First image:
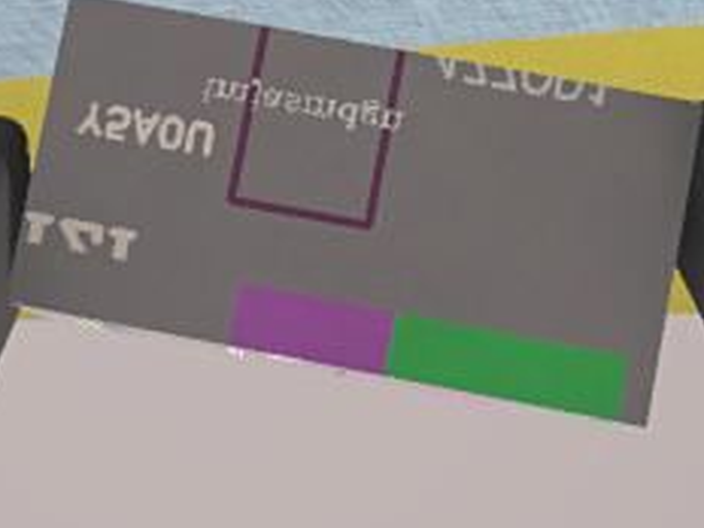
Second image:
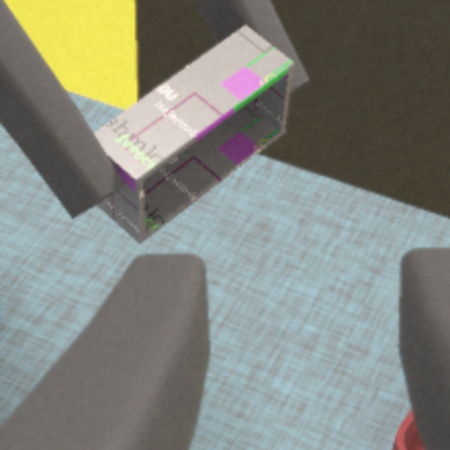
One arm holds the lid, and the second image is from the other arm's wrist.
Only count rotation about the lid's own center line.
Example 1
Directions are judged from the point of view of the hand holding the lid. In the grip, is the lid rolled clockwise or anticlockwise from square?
Clockwise
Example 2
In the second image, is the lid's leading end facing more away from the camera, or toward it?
Toward
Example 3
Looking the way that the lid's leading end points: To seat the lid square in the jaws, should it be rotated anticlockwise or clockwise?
Anticlockwise
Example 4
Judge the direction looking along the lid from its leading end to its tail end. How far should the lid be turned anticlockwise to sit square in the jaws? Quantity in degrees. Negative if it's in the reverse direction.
-12
